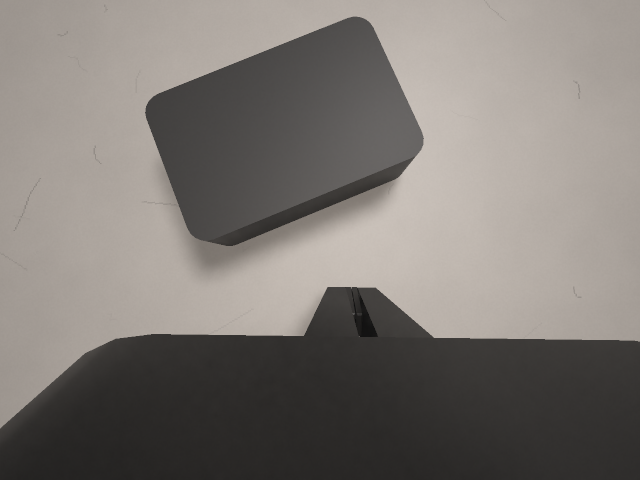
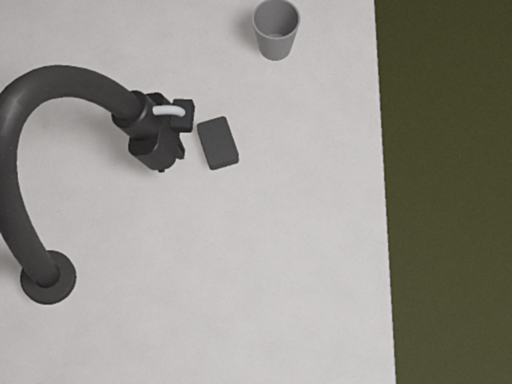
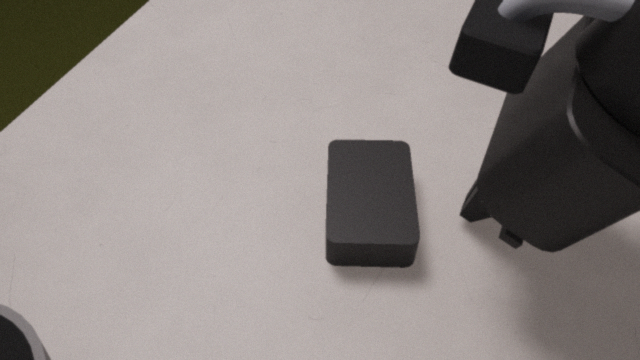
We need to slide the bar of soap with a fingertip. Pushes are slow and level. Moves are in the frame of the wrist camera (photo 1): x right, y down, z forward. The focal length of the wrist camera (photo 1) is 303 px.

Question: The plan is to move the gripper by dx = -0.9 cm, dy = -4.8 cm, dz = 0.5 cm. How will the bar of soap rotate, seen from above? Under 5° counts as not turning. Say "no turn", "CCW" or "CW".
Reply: CCW

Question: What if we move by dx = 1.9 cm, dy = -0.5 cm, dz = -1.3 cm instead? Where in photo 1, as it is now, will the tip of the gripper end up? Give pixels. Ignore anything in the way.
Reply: (410, 289)

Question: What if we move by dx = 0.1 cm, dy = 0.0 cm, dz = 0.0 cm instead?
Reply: (354, 296)

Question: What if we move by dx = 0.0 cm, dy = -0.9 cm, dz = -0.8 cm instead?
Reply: (353, 274)

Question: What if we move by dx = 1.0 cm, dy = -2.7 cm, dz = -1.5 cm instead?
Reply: (384, 224)
